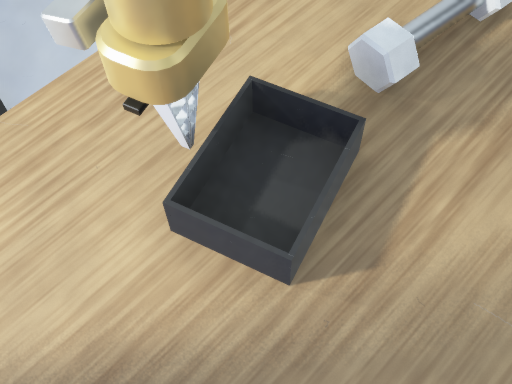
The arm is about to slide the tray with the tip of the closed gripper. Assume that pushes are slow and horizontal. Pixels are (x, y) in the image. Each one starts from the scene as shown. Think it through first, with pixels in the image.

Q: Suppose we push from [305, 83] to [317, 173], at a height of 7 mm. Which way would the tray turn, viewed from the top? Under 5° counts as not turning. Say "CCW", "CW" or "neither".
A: Center of mass: [268, 178]
Looking along the push, its line passes 38 mm left of the center of mass.
Pushing on the left turns it clockwise.
Answer: CW

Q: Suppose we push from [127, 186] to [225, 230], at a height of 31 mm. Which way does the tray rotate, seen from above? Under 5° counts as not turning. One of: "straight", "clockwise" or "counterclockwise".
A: Center of mass: [268, 178]
Looking along the push, its line passes 60 mm right of the center of mass.
Pushing on the right turns it counterclockwise.
Answer: counterclockwise

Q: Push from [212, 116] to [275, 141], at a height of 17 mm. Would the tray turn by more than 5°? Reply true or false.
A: Center of mass: [268, 178]
Looking along the push, its line passes 32 mm left of the center of mass.
Pushing on the left turns it clockwise.
Answer: true
